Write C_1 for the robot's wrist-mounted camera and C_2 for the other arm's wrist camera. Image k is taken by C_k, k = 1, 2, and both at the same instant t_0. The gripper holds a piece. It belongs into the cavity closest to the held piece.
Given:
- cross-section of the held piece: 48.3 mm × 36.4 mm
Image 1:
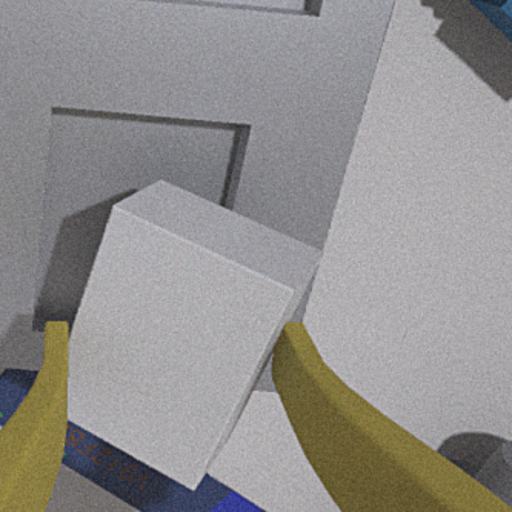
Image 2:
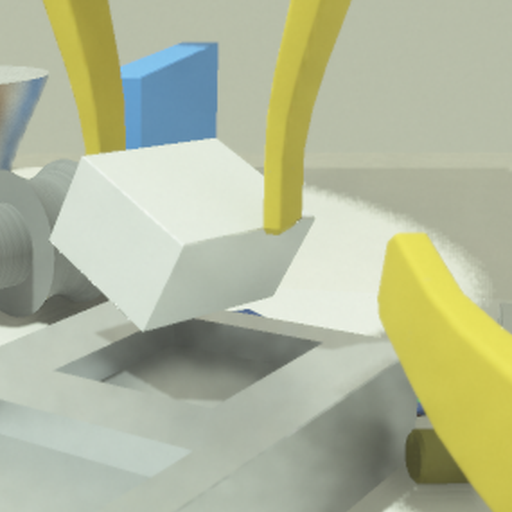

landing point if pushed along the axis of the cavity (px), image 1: [188, 280]
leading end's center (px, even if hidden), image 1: [197, 313]

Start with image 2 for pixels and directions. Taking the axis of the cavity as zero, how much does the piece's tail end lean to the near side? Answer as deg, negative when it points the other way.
17
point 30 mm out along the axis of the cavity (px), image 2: [193, 236]

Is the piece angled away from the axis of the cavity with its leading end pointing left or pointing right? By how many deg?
left, 21°

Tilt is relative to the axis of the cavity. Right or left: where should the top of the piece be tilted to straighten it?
left
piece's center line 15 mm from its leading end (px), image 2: [184, 222]
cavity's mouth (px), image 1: [133, 235]
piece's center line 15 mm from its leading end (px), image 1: [173, 337]

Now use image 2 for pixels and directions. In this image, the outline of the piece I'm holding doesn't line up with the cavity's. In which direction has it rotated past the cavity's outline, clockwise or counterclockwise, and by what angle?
Clockwise, 11°.

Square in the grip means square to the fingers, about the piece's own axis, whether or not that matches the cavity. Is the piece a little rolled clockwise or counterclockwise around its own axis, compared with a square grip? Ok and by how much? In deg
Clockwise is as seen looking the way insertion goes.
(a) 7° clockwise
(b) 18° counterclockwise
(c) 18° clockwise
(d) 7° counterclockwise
c
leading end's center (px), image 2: [162, 270]
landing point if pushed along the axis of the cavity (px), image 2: [161, 335]

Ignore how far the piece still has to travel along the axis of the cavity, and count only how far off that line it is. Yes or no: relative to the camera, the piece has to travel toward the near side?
Yes

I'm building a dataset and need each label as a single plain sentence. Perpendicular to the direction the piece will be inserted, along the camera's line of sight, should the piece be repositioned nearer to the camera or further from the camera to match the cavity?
It should be repositioned nearer to the camera.
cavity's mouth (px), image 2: [191, 356]

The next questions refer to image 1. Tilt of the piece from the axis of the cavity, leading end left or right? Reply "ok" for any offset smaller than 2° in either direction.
right

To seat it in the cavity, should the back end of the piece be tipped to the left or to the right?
right
